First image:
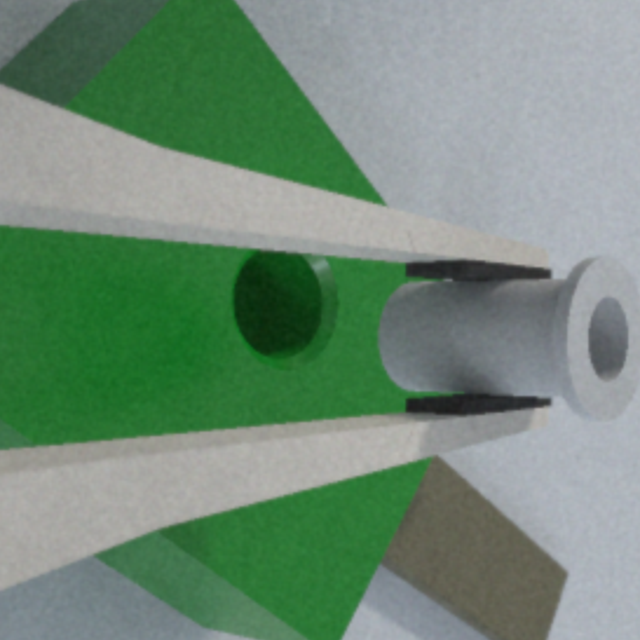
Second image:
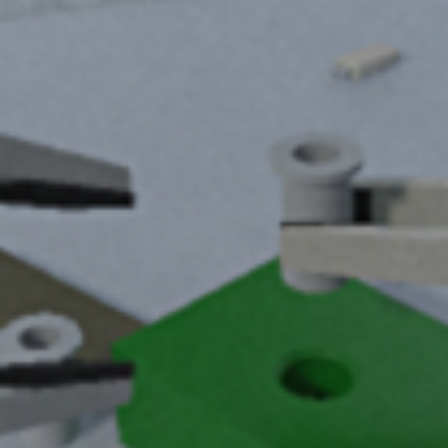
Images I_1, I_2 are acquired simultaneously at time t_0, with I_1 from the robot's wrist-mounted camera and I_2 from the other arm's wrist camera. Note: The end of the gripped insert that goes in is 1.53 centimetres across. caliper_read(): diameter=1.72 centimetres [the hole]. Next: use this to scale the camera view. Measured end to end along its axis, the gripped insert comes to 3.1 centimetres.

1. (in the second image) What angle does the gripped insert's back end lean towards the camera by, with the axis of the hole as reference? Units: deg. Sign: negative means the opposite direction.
-1
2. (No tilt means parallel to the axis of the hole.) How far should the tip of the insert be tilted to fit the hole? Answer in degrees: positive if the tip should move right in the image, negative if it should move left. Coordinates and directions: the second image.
-2°
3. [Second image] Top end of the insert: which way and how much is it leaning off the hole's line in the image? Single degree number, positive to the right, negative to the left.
-2°
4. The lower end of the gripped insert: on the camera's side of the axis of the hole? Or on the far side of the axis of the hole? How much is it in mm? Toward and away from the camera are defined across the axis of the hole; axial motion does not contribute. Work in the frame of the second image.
5.2 mm to the far side
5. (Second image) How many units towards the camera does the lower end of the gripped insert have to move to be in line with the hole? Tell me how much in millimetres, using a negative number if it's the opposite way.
5.2
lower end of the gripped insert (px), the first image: [415, 336]
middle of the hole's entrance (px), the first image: [287, 302]
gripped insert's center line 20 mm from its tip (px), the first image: [536, 338]
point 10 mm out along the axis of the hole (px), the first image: [335, 301]
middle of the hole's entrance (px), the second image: [317, 372]
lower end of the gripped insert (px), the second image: [316, 274]
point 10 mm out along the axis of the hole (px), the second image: [319, 338]
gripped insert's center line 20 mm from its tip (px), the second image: [316, 197]
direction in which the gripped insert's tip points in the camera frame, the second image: [0.05, 0.84, 0.53]
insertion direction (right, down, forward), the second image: [0.02, 0.84, 0.55]
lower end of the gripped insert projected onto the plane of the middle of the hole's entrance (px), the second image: [313, 359]
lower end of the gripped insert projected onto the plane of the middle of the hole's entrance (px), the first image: [294, 336]
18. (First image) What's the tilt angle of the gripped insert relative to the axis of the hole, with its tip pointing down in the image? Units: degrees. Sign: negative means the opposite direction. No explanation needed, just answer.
-1
